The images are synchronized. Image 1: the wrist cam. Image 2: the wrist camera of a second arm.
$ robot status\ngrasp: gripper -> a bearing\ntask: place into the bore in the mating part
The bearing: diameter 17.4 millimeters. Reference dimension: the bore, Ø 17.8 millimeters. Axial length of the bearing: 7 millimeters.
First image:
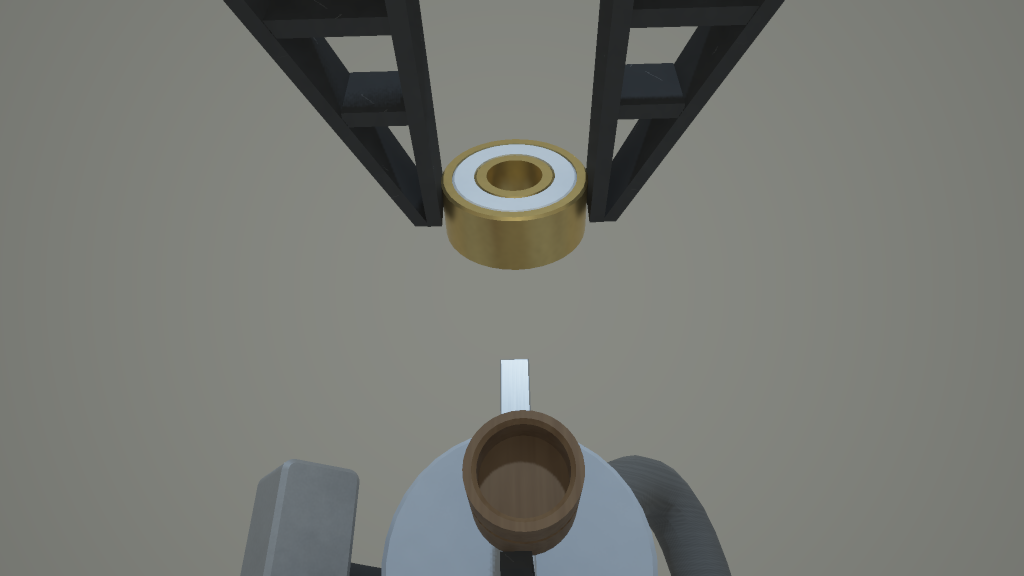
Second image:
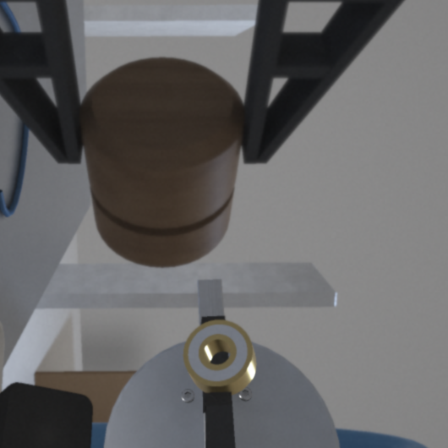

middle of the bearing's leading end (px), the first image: [515, 224]
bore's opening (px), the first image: [523, 467]
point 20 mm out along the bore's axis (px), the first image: [522, 429]
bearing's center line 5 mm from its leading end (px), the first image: [514, 191]
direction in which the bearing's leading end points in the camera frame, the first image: [0.02, 0.74, 0.67]
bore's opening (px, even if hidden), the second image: [162, 210]
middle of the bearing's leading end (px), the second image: [217, 351]
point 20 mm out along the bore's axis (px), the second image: [162, 274]
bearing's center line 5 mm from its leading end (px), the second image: [220, 359]
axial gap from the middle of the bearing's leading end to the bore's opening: 55.2 mm
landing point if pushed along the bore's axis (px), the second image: [242, 212]
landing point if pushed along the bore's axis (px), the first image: [520, 399]

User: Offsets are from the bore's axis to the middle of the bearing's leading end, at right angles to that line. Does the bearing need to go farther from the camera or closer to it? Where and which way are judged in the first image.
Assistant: Closer to the camera, by 13.6 mm.

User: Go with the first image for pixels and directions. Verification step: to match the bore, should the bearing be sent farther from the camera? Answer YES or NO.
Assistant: NO

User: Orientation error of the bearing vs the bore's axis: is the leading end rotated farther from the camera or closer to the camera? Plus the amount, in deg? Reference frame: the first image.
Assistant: closer, 15°

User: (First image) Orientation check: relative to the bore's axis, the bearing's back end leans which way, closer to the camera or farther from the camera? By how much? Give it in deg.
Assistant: farther, 15°
